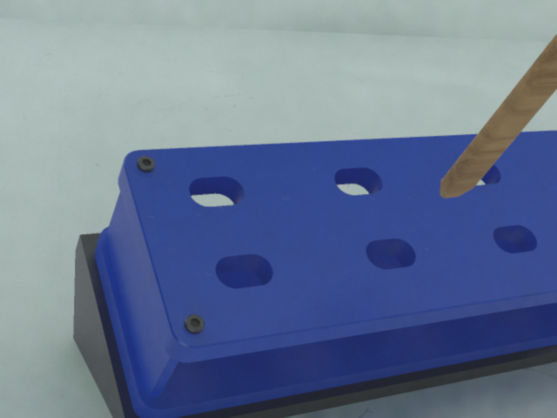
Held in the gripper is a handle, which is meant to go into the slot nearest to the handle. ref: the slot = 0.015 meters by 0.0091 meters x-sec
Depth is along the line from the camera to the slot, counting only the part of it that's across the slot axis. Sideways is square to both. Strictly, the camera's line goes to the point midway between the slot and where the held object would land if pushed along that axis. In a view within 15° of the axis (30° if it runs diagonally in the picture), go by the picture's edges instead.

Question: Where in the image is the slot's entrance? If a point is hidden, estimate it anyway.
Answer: (391, 253)
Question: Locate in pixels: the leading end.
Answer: (449, 193)
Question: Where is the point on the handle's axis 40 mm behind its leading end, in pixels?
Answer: (540, 81)
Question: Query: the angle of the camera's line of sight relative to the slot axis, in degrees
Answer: 43°
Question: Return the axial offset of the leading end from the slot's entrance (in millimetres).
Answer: 26.2 mm
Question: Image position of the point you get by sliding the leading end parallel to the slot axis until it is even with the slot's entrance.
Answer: (402, 251)
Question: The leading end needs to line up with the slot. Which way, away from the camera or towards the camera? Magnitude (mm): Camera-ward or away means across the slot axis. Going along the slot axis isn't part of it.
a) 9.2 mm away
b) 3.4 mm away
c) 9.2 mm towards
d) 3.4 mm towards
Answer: d
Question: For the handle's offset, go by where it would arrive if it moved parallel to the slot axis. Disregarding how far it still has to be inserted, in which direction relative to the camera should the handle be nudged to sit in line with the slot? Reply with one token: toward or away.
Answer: toward
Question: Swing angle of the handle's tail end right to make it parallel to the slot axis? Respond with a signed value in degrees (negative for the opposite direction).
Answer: 0
